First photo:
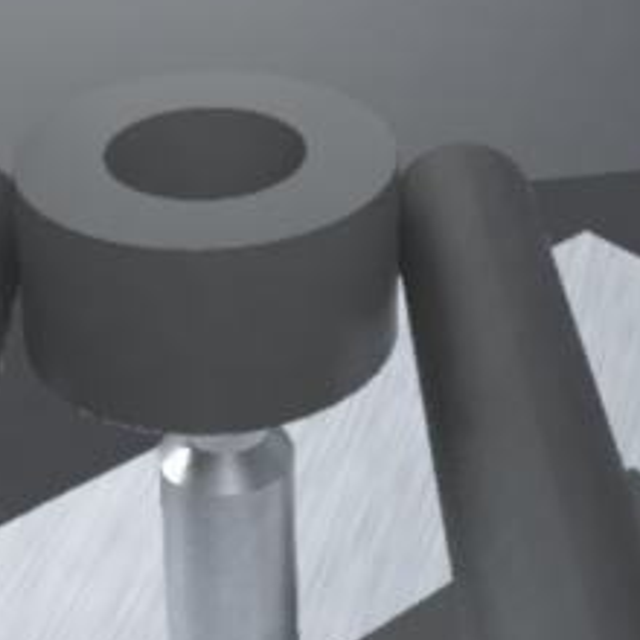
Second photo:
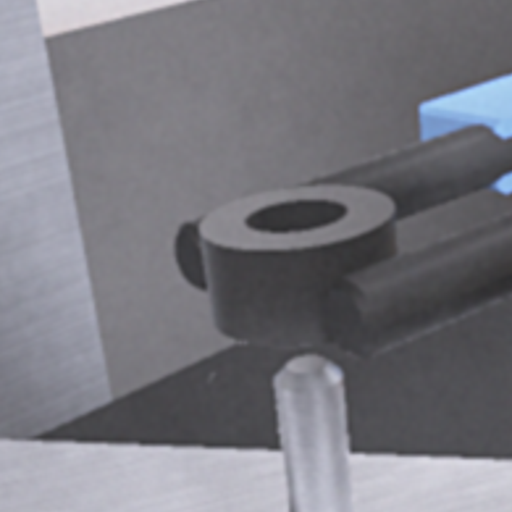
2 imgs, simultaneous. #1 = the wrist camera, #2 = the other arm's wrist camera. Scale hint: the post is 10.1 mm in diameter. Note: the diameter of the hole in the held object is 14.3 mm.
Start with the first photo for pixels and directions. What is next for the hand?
It's lined up and straight, so guide it straight on.
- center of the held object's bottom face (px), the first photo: (211, 325)
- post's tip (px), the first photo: (225, 428)
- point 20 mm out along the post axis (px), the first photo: (217, 182)
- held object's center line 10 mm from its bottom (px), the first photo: (206, 200)
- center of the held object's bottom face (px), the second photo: (305, 309)
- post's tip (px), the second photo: (307, 364)
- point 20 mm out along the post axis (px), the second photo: (294, 232)
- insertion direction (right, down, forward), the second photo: [0.12, 0.86, 0.50]
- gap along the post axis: 9 mm
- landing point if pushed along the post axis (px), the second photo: (311, 365)
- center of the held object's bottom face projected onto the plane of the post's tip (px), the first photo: (215, 430)
